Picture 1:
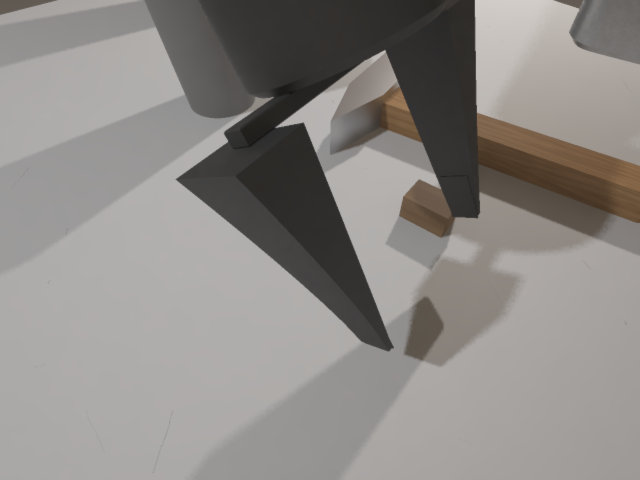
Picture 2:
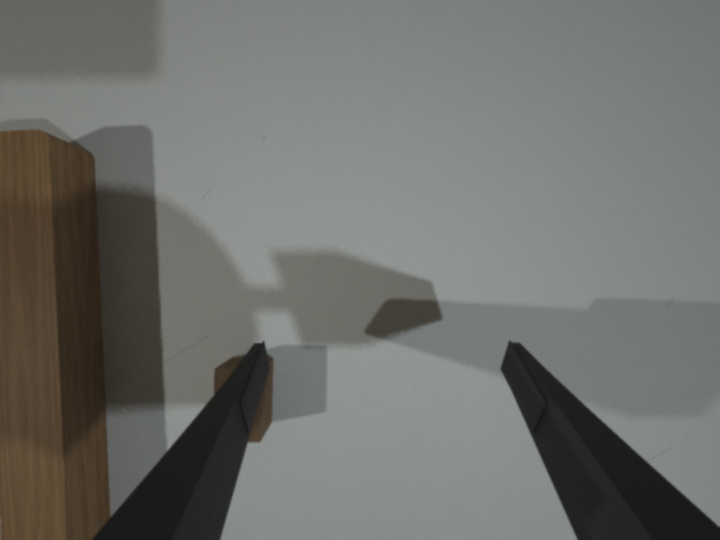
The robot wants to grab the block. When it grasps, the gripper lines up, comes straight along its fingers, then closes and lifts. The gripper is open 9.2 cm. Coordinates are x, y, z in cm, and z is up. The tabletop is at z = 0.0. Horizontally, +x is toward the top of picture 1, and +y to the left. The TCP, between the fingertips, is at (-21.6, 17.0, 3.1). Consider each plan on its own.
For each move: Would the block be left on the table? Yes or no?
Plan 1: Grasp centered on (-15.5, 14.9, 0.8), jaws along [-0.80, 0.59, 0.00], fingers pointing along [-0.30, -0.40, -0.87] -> No
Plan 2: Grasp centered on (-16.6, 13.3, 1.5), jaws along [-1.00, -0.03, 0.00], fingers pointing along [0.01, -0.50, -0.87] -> Yes
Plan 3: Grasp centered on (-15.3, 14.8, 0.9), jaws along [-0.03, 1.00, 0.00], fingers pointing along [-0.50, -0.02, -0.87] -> No
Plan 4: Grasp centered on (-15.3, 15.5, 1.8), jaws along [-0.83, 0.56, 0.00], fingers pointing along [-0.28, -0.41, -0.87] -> No
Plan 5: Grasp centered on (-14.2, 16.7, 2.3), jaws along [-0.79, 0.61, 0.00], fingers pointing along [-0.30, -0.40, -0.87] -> Yes
